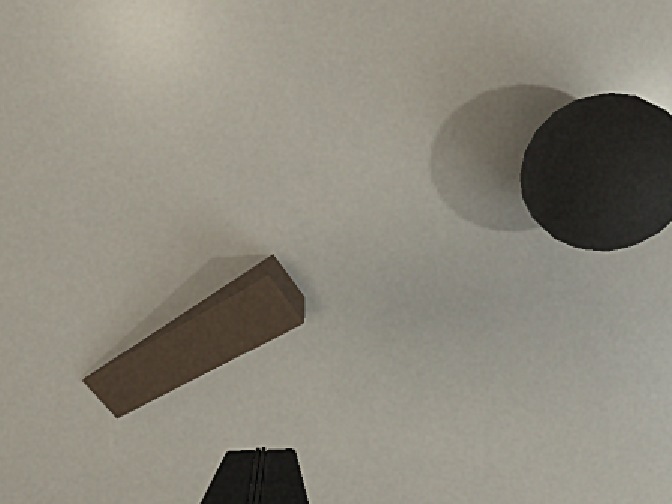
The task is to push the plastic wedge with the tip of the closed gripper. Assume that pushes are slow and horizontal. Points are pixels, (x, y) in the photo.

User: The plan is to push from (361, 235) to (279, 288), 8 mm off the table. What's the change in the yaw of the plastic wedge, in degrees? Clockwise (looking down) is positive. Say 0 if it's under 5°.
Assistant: 0
